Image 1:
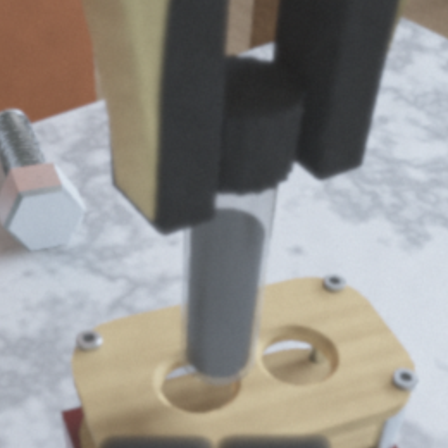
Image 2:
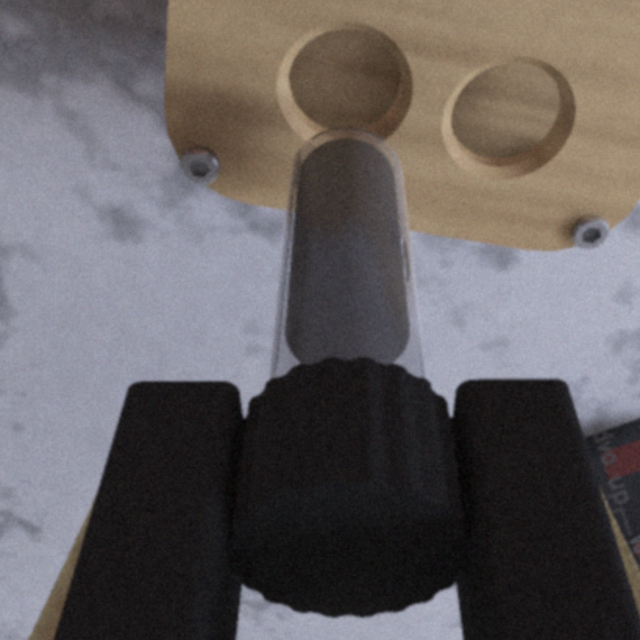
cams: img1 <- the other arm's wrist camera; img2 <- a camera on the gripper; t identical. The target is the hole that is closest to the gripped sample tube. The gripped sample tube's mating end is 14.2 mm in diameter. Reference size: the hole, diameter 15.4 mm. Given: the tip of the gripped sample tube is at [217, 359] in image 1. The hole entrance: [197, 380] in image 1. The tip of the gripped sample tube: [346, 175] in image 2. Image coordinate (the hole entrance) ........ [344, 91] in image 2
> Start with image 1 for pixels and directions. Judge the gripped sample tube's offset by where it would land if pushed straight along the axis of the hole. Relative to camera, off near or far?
Near

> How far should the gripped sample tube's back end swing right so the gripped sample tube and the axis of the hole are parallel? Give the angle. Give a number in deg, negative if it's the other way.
0
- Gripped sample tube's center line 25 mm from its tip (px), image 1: [225, 255]
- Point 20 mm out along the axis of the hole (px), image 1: [201, 308]
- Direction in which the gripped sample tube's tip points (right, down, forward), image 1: [-0.05, 0.66, 0.75]
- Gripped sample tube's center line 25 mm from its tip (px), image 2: [347, 299]
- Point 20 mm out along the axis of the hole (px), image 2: [345, 165]
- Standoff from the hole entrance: 12 mm
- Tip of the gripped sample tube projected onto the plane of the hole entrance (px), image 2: [345, 132]
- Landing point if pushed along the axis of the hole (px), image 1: [213, 399]
